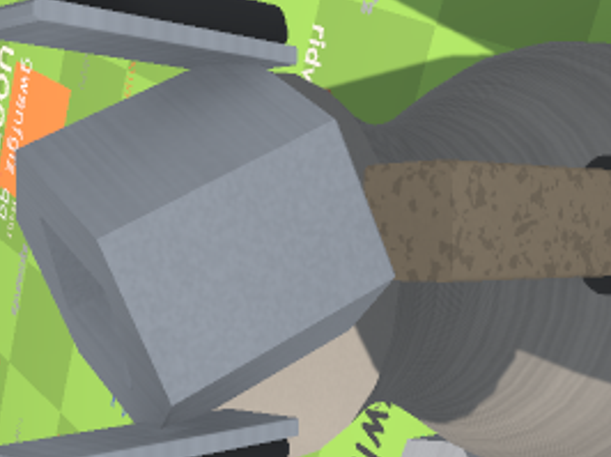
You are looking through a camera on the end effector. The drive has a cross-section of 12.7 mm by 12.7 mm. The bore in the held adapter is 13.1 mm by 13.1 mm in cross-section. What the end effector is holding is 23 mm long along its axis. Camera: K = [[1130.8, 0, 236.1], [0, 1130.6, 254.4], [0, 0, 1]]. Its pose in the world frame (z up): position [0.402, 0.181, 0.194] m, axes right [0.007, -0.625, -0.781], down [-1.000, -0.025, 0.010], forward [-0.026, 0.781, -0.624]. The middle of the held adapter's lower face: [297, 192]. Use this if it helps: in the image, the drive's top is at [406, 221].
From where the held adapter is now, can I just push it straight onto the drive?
Not yet. Swing the held adapter's back end 27° up in the image and 15° towards the camera, pivoting on its leading end. Roll it 31° counterclockwise, as seen from its back end. Shift the held adapter 3 mm down in the image and 1 mm away from the camera. Then guide it straight on.
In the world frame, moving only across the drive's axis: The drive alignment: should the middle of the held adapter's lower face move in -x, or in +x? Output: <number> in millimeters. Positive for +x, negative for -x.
-3
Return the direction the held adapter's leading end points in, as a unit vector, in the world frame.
[0.44, -0.24, -0.86]
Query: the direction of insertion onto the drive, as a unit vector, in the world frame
[0.00, 0.00, -1.00]
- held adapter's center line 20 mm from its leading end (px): [119, 286]
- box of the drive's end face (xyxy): [363, 158, 452, 282]
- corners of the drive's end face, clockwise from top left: [363, 165], [451, 158], [452, 282], [364, 279]
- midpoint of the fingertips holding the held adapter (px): [263, 241]
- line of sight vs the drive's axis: 43°
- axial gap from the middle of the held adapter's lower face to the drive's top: 17 mm
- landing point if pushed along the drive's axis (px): [414, 196]
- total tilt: 30°
